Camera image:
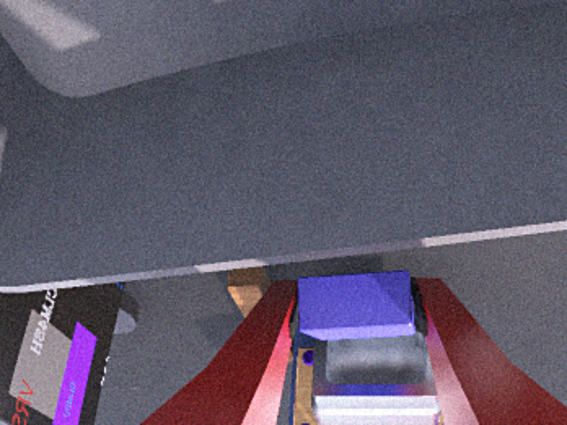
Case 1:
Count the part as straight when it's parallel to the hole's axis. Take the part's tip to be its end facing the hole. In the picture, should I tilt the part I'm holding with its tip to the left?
Yes
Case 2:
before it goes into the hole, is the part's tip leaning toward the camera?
no
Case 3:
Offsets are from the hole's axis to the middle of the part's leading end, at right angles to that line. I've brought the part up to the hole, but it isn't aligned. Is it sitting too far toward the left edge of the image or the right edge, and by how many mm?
The left edge, 2.4 mm
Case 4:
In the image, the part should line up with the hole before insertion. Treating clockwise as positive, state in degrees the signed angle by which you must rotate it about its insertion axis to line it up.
+2°
